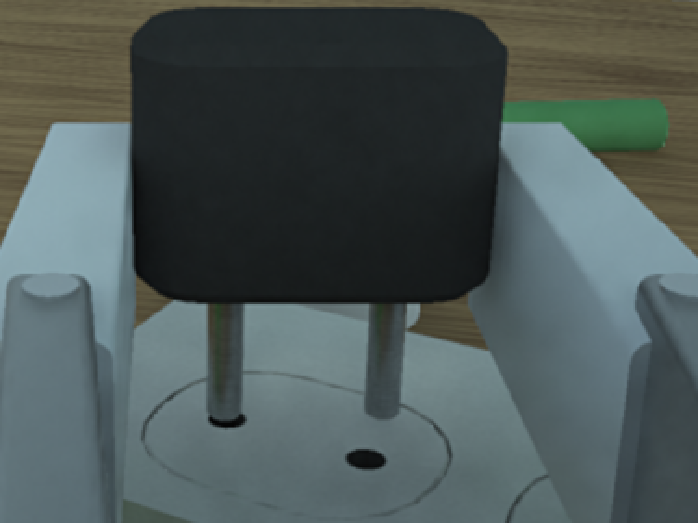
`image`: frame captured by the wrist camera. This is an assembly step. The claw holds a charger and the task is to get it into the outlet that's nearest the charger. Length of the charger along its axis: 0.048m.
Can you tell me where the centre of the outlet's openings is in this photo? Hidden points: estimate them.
[294, 438]

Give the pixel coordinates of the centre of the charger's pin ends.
[302, 413]

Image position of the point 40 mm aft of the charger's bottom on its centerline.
[314, 95]

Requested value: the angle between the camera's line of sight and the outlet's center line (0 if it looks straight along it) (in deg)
59 degrees

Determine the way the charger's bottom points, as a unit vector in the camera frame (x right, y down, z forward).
[0.00, 0.94, 0.34]

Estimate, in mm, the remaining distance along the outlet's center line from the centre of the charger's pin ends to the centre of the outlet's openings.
5.0 mm

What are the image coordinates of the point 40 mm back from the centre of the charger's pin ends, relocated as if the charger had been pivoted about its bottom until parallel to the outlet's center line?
[314, 95]

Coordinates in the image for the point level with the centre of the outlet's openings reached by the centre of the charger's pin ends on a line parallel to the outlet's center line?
[301, 449]

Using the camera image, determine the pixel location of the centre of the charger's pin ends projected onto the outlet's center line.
[295, 403]

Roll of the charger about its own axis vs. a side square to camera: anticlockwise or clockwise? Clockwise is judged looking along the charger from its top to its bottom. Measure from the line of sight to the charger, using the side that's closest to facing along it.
anticlockwise

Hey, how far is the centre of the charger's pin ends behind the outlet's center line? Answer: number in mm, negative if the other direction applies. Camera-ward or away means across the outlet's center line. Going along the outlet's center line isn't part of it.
-2.4

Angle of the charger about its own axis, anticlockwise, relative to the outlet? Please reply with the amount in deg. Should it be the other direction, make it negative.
30
